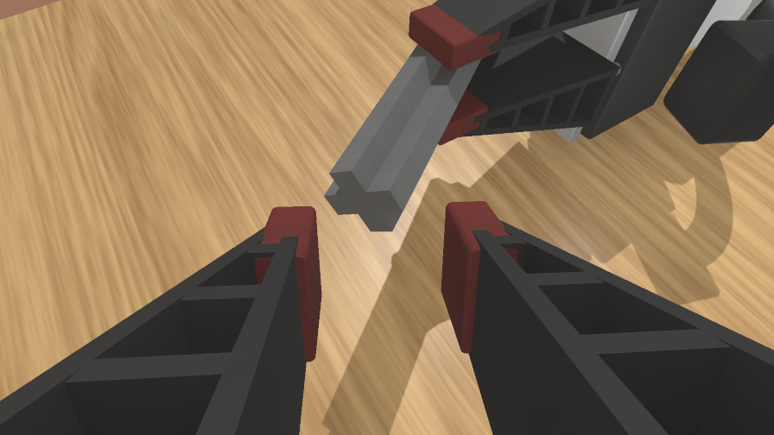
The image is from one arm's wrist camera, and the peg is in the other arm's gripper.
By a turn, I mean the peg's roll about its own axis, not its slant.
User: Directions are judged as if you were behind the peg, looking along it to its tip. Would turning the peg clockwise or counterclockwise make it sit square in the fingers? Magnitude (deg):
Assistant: Counterclockwise, 31 degrees
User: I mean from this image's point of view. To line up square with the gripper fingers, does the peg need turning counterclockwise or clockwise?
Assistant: Clockwise
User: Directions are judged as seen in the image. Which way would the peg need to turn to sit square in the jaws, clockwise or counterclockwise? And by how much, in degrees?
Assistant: Clockwise, 31 degrees
